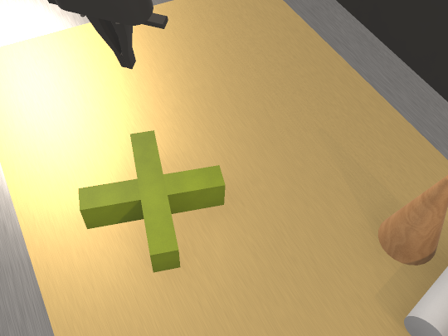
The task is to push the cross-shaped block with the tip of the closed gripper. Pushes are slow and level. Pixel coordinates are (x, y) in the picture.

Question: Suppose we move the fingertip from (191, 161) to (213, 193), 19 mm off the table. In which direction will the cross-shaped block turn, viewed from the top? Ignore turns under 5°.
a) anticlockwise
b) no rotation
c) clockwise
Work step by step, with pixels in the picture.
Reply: In the picture, it goes mostly down.
The center of mass is at (153, 196).
The push's line passes right of the center of mass.
Pushing down, right of the center of mass, turns it clockwise.
Answer: c
